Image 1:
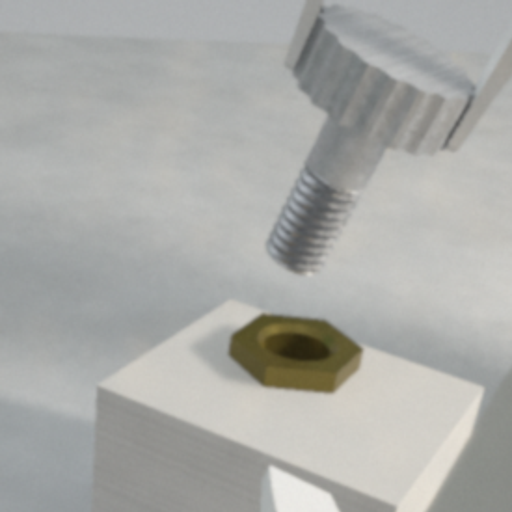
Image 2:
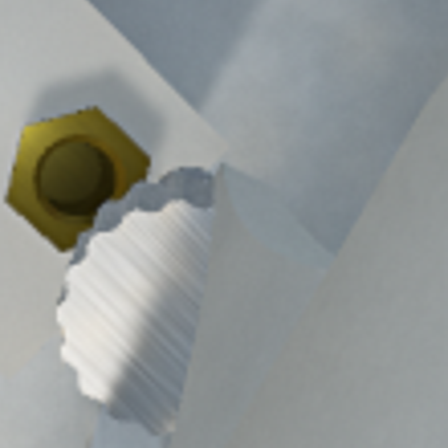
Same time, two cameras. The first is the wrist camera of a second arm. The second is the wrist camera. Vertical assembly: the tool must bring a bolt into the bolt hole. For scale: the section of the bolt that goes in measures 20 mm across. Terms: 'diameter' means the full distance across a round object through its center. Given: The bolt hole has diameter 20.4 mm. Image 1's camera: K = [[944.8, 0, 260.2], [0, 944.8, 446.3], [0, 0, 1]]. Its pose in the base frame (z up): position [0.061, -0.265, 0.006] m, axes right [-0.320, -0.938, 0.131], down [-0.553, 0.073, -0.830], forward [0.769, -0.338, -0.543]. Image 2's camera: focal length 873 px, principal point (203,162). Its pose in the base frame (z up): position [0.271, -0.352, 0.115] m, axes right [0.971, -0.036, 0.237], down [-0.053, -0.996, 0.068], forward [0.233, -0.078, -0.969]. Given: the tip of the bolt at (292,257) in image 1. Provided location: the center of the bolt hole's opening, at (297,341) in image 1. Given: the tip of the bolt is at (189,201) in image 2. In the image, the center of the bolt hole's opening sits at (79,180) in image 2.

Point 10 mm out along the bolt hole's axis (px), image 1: (302,311)
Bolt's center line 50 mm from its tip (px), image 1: (365,115)
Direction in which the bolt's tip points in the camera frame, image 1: [-0.39, 0.68, 0.62]
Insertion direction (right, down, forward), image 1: [-0.13, 0.83, 0.54]
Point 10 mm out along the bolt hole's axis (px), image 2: (83,183)
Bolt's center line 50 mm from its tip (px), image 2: (188,281)
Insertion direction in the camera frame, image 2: [-0.24, -0.07, 0.97]
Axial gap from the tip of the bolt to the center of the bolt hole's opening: 15.7 mm
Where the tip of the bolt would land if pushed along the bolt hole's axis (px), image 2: (176,195)
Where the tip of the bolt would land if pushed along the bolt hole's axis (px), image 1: (285,303)
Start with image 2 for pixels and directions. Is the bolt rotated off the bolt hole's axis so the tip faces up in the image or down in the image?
Up
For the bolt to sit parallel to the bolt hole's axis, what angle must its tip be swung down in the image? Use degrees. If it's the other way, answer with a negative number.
12
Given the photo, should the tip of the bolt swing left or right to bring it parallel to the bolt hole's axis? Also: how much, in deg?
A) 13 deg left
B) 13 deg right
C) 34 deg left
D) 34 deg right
A
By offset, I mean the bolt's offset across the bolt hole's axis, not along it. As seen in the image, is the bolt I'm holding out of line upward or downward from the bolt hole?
downward
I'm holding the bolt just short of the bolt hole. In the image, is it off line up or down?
down
